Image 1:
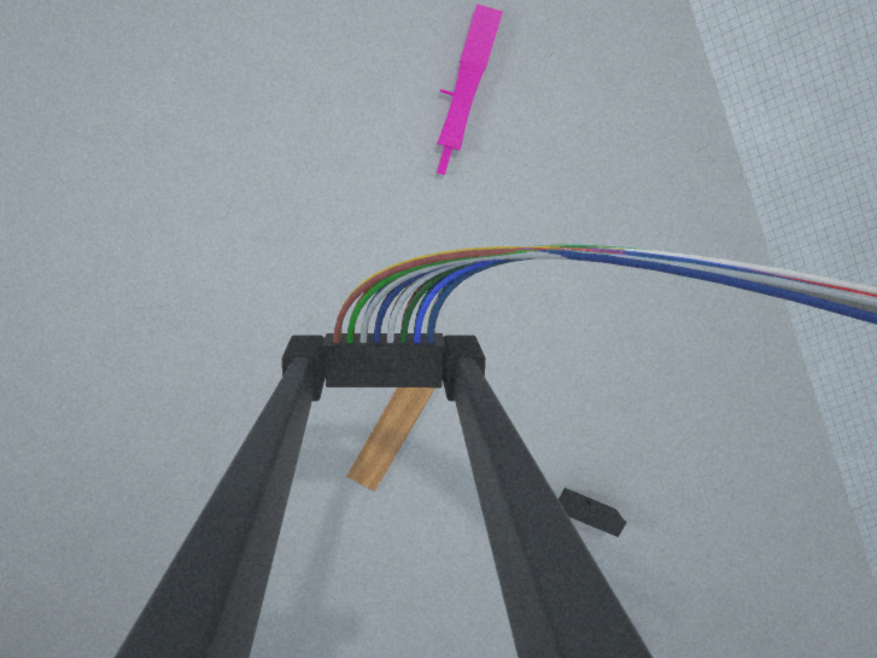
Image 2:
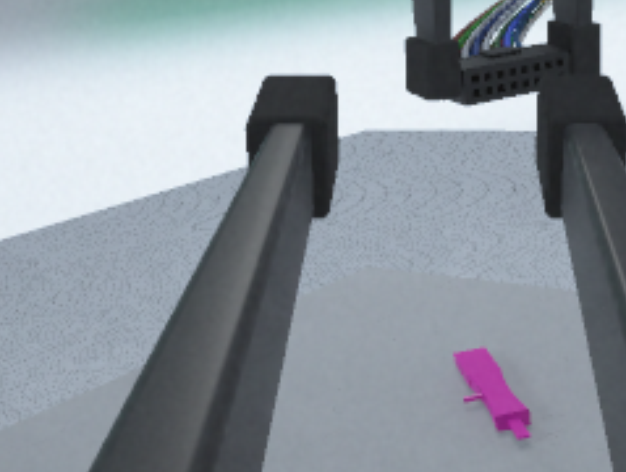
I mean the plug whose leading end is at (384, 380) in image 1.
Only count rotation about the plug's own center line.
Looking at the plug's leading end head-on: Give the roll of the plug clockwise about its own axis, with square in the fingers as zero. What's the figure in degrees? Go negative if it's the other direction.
-2

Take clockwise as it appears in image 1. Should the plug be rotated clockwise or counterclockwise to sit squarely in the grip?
Counterclockwise
